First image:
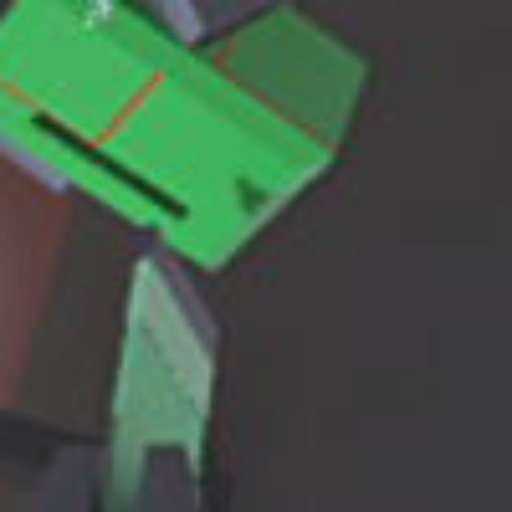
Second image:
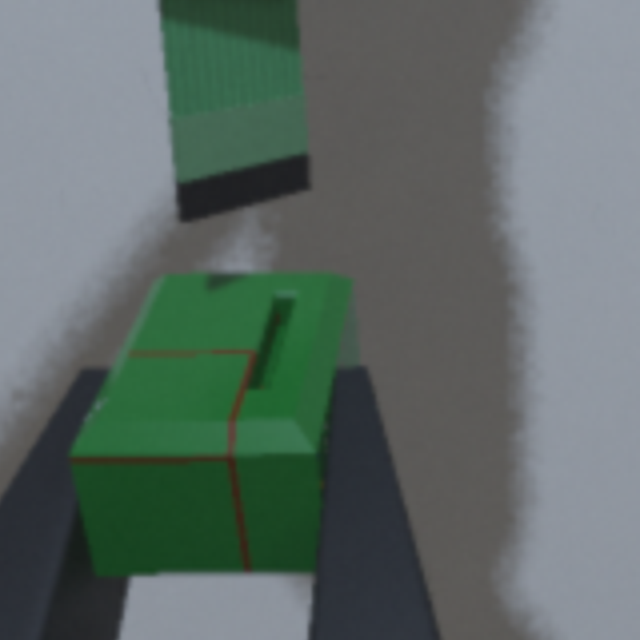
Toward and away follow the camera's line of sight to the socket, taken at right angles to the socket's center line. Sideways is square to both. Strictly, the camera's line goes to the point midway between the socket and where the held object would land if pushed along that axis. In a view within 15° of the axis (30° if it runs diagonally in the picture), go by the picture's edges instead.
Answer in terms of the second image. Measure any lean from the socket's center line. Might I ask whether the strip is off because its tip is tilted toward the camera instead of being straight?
Yes
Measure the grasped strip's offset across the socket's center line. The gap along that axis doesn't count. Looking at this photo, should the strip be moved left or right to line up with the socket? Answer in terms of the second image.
It should be moved right.
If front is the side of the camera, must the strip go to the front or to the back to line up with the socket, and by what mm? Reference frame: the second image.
To the front, 9.8 mm.
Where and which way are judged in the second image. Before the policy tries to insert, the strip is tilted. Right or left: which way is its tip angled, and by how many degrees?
Left, 2 degrees
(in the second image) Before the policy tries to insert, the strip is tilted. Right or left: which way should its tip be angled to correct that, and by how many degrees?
Right, 2 degrees
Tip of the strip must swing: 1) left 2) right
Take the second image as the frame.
2
